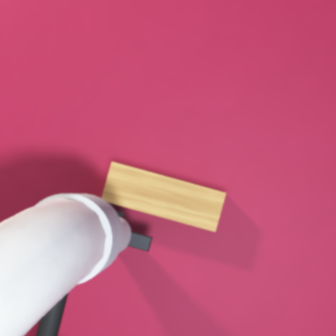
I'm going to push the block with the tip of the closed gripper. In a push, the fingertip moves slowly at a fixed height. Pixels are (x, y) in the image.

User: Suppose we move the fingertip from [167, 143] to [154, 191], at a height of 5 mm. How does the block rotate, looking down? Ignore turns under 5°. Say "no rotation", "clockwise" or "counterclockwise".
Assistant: counterclockwise
